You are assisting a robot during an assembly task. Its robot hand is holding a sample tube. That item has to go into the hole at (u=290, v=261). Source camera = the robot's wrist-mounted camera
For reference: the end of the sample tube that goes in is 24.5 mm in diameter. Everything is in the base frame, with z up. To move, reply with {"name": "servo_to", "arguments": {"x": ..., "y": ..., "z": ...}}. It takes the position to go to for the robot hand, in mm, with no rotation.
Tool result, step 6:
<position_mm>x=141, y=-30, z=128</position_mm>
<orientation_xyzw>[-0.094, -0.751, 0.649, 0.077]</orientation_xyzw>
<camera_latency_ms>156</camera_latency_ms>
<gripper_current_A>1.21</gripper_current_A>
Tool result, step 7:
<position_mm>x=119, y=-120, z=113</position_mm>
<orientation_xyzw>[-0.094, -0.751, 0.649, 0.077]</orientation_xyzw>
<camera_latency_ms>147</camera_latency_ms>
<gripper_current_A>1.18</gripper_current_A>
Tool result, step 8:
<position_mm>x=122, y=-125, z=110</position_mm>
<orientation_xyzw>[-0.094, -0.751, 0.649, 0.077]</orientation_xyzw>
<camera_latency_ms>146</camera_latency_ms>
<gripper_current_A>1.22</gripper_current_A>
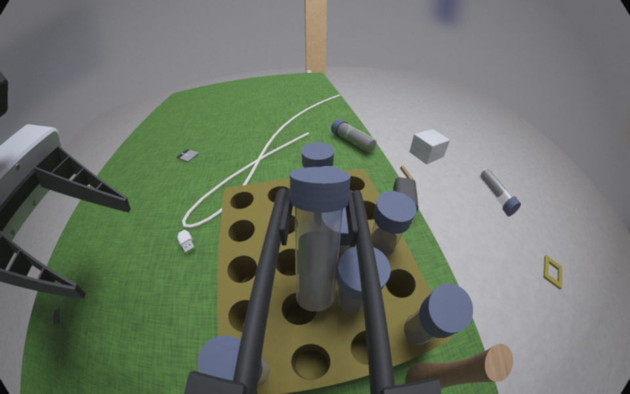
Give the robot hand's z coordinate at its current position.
110
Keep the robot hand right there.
{"name": "servo_to", "arguments": {"x": 122, "y": -125, "z": 110}}
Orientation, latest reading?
[-0.094, -0.751, 0.649, 0.077]
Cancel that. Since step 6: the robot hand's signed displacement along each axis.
x=-19, y=-95, z=-18
